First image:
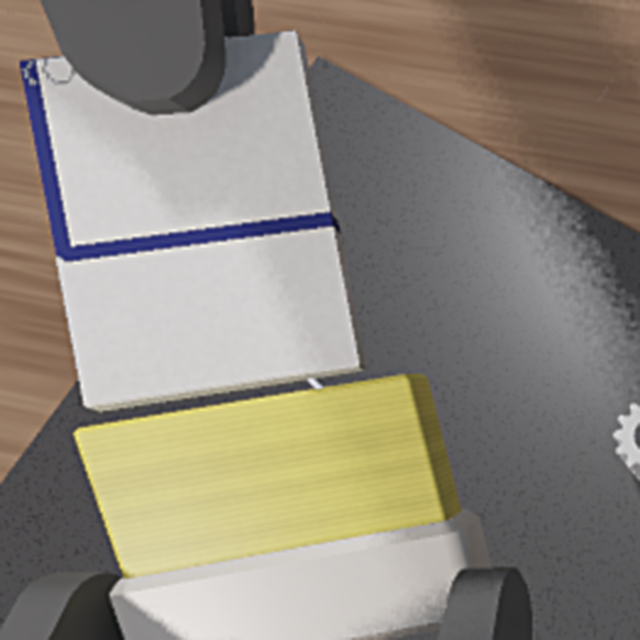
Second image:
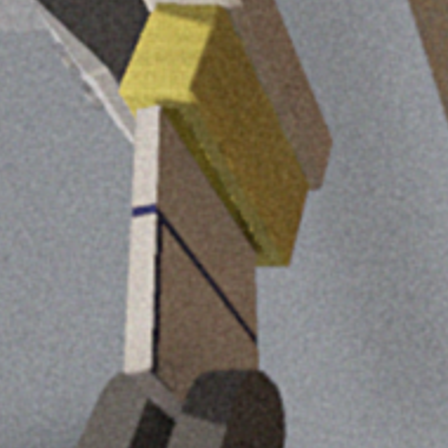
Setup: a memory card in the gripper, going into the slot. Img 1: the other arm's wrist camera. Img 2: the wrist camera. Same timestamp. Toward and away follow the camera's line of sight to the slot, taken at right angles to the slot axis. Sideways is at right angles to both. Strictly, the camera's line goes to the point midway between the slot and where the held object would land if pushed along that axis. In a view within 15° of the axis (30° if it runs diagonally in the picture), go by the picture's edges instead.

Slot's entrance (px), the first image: [259, 399]
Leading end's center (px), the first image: [230, 388]
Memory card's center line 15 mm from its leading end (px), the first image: [199, 230]
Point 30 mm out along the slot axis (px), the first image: [154, 49]
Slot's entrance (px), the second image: [214, 191]
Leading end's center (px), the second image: [202, 188]
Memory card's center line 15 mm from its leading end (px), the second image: [202, 293]
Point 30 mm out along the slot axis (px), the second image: [140, 421]
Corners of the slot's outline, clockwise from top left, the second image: [151, 110], [176, 110], [265, 258], [244, 258]
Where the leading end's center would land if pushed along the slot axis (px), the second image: [205, 178]
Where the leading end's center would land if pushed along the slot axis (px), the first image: [234, 404]
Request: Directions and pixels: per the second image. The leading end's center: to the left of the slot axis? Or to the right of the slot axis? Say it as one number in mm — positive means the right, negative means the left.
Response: -1.2
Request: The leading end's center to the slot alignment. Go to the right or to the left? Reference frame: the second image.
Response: Right
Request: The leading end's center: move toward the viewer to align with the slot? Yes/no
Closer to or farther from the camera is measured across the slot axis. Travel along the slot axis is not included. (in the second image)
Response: No
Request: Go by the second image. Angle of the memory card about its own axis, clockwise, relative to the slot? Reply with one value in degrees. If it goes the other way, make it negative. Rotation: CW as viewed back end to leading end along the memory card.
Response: -1
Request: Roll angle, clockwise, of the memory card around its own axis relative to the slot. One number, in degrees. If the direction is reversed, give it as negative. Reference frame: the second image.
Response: -1
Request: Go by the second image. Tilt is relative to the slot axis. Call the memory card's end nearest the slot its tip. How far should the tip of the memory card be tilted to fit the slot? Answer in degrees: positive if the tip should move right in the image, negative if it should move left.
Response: +12°
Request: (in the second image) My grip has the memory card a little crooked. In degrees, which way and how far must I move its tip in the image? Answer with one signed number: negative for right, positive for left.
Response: -12°
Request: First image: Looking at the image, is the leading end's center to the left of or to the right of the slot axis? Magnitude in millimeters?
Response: 2.1 mm left
